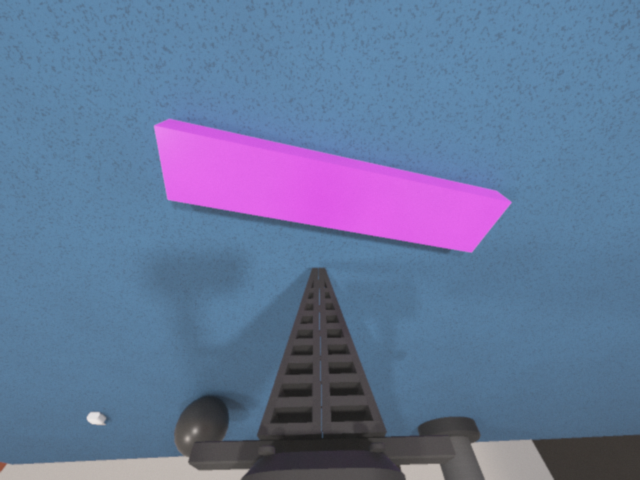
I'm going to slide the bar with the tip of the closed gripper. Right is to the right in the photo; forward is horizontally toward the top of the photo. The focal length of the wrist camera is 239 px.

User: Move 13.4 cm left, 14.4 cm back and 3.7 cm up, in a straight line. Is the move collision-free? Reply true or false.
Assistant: true

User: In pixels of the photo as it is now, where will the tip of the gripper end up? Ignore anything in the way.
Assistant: (170, 414)

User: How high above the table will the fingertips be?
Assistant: 4.3 cm

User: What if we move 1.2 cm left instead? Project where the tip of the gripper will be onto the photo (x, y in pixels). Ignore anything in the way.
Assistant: (300, 270)

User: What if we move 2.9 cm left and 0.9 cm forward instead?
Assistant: (272, 260)
